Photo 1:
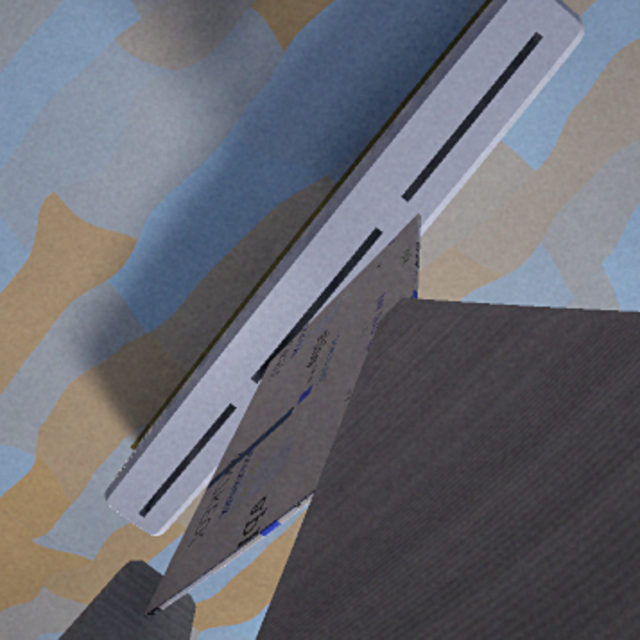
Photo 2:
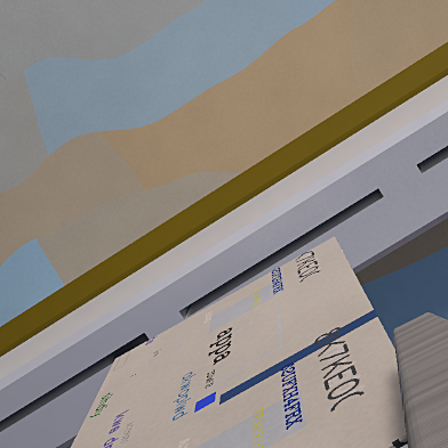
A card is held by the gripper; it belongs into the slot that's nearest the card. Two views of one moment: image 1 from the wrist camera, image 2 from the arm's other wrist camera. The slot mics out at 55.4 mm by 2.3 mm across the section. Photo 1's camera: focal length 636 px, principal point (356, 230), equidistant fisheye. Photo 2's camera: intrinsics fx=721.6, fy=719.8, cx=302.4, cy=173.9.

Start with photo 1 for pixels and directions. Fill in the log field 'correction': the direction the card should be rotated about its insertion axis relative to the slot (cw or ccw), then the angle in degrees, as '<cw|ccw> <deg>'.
ccw 4
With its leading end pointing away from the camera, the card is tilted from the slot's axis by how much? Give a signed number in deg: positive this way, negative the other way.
-6
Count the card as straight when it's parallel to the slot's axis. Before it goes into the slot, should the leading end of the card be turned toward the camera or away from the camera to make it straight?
away
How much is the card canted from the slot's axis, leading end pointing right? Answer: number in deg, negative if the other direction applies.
3
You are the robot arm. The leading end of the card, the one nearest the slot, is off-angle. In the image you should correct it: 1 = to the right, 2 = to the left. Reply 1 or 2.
2
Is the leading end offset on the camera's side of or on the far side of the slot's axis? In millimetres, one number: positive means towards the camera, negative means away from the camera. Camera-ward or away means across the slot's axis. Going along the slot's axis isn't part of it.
10.6
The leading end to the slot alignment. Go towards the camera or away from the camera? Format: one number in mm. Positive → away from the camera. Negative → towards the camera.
10.6
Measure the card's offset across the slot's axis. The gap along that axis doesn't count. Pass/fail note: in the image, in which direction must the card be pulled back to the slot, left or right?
Left
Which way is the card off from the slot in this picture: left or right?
right
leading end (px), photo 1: (341, 292)
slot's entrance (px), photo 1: (313, 309)
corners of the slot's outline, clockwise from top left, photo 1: (376, 227), (383, 232), (257, 383), (250, 378)
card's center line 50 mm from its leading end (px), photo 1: (303, 398)
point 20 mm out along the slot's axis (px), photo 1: (305, 334)
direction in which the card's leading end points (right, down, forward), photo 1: [0.11, -0.27, 0.96]
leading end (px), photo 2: (226, 298)
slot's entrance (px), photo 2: (279, 255)
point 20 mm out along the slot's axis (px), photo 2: (273, 283)
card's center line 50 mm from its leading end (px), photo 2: (213, 399)
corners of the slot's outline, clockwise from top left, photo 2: (179, 311), (378, 188), (383, 196), (184, 319)
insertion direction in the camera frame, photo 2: [0.03, -0.18, 0.98]
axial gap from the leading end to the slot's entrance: 13.9 mm
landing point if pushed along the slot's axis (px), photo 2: (234, 278)
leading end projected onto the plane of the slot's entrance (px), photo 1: (344, 278)
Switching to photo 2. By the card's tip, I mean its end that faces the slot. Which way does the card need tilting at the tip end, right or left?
Right
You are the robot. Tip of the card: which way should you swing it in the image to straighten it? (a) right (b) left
a
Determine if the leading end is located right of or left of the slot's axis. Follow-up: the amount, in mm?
left, 8.5 mm
